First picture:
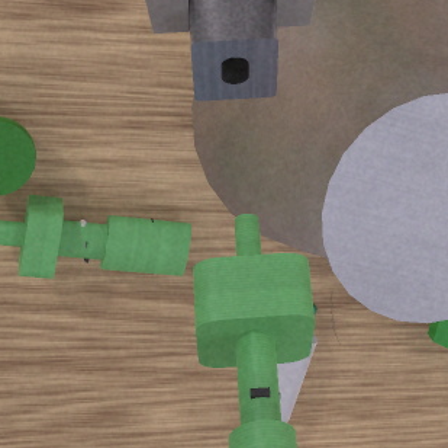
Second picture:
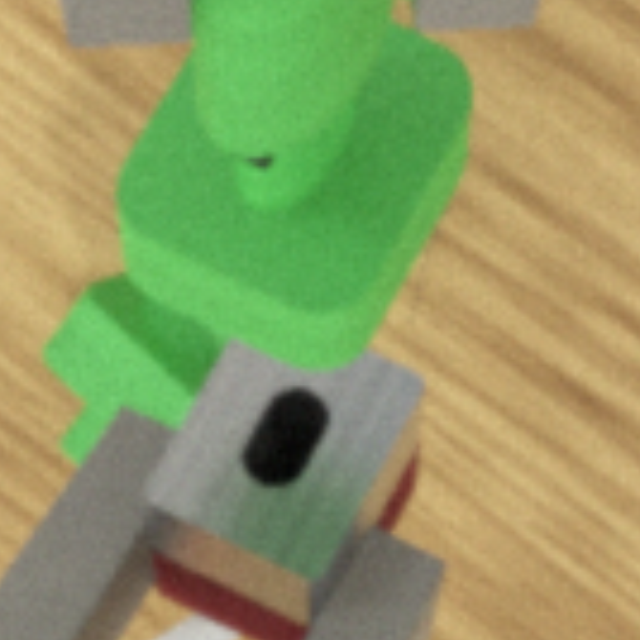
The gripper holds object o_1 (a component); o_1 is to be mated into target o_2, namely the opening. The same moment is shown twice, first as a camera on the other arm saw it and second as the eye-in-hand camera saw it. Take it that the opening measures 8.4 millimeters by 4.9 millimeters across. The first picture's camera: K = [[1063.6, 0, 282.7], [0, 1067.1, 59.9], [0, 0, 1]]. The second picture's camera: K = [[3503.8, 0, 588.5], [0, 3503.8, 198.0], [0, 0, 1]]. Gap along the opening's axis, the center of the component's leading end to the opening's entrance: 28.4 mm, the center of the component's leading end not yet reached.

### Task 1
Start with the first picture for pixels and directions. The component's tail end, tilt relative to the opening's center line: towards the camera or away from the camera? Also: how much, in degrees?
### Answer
0°

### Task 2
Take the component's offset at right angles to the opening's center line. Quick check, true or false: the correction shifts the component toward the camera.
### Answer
True

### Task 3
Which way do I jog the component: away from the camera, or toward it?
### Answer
toward
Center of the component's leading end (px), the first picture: x=246, y=223
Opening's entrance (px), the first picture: x=235, y=70
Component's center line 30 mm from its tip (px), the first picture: x=260, y=409
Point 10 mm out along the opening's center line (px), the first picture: x=238, y=119
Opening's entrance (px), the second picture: x=286, y=437
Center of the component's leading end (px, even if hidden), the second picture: x=296, y=264
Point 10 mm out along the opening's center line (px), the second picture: x=285, y=389
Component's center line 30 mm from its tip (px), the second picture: x=296, y=67
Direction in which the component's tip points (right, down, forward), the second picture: [-0.07, 0.41, 0.91]
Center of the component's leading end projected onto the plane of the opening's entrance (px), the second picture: x=297, y=414
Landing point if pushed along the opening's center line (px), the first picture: x=235, y=77

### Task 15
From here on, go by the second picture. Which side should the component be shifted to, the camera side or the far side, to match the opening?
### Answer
The camera side, 1.9 mm.
